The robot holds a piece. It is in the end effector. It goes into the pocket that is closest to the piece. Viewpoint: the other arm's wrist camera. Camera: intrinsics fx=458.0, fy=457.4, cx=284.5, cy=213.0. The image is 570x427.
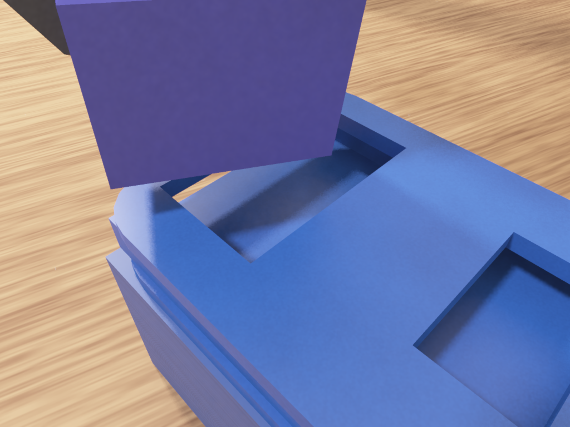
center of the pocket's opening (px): (288, 166)
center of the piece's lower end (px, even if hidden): (215, 133)
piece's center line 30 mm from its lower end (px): (211, 31)
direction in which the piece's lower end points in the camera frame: [-0.09, 0.64, 0.77]
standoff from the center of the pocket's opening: 12.3 mm
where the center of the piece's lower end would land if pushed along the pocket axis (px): (219, 167)
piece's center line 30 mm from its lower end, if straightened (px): (200, 26)
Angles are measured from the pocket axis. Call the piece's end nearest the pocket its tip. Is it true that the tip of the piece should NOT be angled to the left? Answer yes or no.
yes
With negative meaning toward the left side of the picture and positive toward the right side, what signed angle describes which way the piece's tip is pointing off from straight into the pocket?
-5°
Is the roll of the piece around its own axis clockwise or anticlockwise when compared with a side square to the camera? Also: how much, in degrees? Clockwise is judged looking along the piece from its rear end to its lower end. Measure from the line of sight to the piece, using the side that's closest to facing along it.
anticlockwise, 11 degrees
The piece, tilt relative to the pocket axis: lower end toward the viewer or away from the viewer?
away
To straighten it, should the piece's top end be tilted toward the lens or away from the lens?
Away from the lens, 5 degrees.
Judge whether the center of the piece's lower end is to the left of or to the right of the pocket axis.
left
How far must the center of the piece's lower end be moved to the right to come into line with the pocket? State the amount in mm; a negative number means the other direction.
20.4
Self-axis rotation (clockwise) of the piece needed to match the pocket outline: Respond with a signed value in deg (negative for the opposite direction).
-27
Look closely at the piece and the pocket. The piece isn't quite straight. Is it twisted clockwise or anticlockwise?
clockwise
